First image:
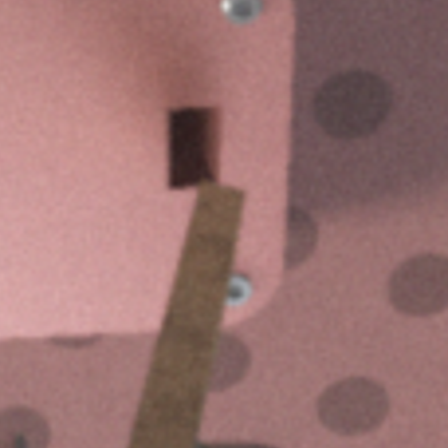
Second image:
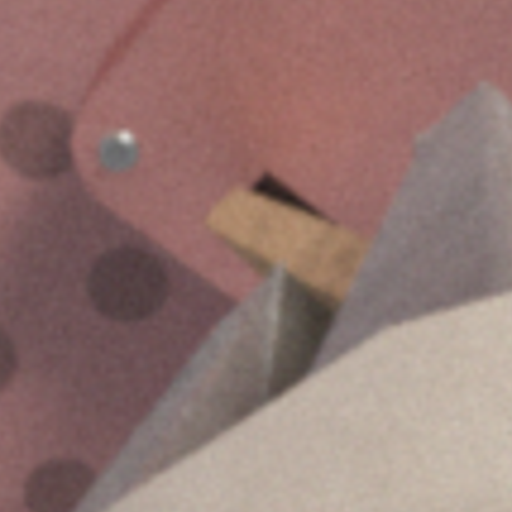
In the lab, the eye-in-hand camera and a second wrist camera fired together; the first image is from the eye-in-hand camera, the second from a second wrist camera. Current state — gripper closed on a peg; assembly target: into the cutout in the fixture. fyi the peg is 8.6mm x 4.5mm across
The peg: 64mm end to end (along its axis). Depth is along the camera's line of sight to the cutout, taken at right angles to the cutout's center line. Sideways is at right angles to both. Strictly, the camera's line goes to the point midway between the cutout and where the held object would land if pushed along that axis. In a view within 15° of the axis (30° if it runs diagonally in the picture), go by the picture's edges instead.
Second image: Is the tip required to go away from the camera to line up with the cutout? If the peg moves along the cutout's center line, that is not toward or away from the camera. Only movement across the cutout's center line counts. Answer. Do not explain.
yes
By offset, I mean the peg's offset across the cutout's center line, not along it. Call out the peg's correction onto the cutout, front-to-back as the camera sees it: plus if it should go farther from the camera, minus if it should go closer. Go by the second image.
+1.8 mm
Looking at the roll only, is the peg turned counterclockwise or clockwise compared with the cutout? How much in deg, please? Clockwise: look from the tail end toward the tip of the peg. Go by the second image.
6° clockwise
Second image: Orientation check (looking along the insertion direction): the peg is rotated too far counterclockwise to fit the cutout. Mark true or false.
False
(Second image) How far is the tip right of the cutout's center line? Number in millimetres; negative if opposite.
-3.3
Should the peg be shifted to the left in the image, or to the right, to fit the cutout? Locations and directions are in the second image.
It should be shifted to the right.
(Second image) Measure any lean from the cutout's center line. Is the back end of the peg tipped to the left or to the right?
right
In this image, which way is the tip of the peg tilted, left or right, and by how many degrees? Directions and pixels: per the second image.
Left, 12 degrees
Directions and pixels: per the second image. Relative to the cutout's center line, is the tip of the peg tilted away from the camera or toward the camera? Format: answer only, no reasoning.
away
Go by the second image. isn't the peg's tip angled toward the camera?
no
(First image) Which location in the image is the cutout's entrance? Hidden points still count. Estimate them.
(193, 148)
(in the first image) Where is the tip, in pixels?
(218, 221)
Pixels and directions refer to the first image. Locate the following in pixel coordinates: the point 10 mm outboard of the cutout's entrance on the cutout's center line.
(217, 196)
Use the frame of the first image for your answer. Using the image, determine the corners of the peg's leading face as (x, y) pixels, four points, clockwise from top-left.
(200, 180), (246, 189), (235, 262), (190, 251)
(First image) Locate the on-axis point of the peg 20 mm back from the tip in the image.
(190, 334)
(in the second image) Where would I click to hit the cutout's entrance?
(286, 219)
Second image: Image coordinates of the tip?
(251, 234)
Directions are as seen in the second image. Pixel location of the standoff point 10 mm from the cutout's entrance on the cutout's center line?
(285, 259)
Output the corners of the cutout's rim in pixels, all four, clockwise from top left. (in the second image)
(265, 169), (342, 227), (306, 269), (229, 212)
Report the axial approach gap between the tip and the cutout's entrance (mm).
8.7
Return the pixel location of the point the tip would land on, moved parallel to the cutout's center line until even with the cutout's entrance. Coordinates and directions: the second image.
(253, 201)
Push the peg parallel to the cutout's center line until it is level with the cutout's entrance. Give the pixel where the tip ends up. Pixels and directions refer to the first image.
(197, 179)
